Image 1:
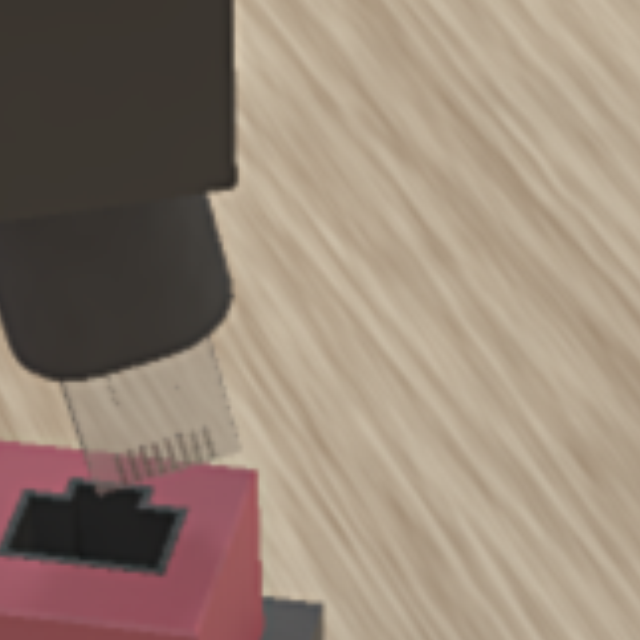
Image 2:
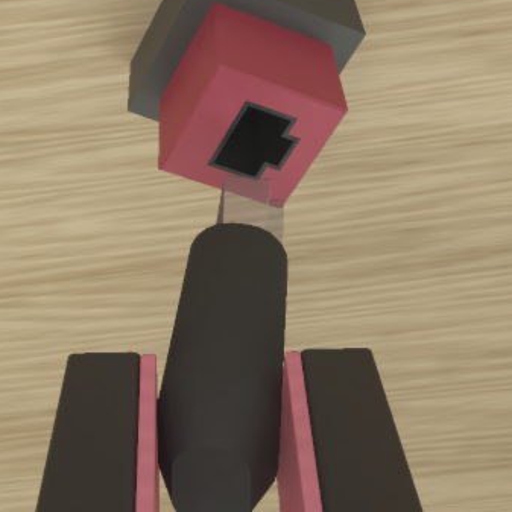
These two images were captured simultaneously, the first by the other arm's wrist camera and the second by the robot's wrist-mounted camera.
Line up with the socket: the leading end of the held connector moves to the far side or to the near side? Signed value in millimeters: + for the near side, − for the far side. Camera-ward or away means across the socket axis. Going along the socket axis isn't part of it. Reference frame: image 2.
5.5

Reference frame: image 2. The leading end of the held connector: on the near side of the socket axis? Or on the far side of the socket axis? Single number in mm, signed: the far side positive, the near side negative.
5.5

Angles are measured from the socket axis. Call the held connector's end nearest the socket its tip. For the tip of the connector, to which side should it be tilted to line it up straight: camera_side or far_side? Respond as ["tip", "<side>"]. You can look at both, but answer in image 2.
["tip", "camera_side"]

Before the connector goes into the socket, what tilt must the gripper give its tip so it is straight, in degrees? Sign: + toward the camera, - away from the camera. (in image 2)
+12°

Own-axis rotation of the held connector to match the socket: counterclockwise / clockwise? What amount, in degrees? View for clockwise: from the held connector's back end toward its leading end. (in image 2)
Clockwise, 24°

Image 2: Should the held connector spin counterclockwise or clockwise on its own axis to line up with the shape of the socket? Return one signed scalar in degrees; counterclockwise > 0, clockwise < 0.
-24

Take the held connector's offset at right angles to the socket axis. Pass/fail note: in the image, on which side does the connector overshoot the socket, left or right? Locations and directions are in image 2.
Left

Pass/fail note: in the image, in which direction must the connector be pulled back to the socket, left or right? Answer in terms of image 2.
Right

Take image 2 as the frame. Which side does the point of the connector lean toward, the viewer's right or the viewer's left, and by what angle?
The viewer's right, 7°

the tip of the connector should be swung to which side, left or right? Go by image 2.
left

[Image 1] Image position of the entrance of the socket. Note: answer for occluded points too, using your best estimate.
[92, 532]

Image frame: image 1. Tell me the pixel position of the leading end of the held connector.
[161, 445]

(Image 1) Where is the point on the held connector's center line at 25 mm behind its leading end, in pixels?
[90, 216]

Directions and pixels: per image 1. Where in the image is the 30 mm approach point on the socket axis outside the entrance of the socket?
[68, 211]

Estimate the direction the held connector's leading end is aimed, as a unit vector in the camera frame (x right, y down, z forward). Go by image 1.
[0.16, 0.60, 0.79]

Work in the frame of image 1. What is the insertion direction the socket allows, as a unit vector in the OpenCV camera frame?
[0.00, 0.75, 0.67]

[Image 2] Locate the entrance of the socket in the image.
[251, 142]

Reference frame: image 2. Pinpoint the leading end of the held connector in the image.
[246, 210]

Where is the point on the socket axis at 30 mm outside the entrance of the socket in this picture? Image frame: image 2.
[270, 306]

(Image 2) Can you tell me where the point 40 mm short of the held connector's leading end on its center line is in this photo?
[218, 430]

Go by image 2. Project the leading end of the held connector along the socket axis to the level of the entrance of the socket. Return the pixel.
[242, 170]

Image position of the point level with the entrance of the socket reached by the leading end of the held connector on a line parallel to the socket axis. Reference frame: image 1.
[166, 530]
